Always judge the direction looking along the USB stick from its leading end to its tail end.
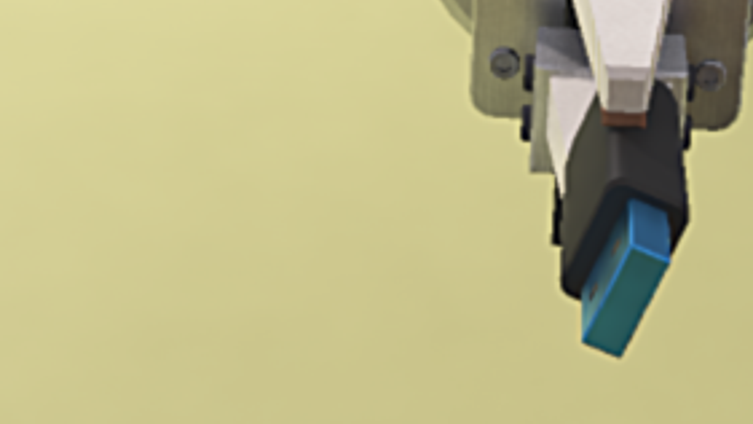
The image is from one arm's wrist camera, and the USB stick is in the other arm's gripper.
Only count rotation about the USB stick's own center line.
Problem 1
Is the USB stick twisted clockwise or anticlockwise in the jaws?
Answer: Clockwise
